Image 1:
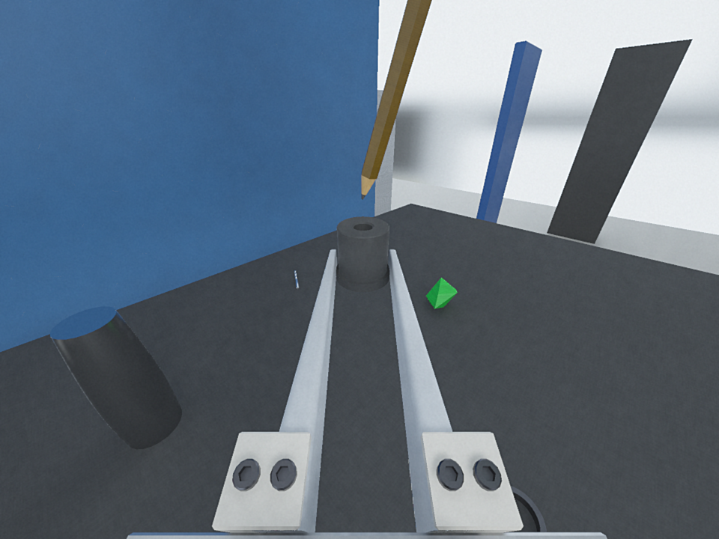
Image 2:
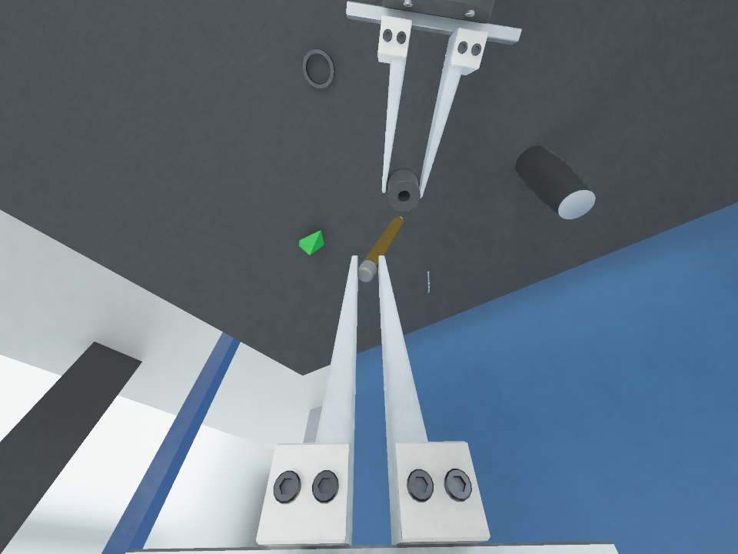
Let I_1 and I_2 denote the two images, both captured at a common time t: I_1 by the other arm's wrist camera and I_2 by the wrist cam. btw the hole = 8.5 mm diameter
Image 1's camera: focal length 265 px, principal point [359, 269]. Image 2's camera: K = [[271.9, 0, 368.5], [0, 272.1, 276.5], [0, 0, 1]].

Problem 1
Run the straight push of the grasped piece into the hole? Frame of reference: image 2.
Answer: Not yet. Tilt the grasped piece's tail end 12° right and 12° farther from the camera, pivoting on its leading end. Move the grasped piece 2.8 mm right and 11.4 mm closer to the camera. Then push it straight in.
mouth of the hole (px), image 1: [363, 225]
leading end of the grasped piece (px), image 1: [362, 199]
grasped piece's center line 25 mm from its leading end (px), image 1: [378, 143]
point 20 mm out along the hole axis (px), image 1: [363, 179]
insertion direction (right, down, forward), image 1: [0.00, 0.84, 0.54]
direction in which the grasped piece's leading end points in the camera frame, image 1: [-0.25, 0.73, 0.63]
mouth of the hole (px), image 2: [403, 196]
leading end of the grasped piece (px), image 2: [401, 217]
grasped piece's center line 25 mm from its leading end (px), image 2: [394, 228]
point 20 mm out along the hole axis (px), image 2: [405, 209]
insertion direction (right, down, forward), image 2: [0.06, -0.65, 0.76]
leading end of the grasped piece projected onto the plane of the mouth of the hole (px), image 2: [401, 211]
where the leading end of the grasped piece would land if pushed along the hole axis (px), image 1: [362, 216]
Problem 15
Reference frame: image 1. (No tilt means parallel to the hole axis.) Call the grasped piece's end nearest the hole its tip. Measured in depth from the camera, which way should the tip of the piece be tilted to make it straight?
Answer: Toward the camera
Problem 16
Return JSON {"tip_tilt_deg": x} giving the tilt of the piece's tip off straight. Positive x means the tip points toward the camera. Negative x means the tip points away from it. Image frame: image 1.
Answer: {"tip_tilt_deg": -8}
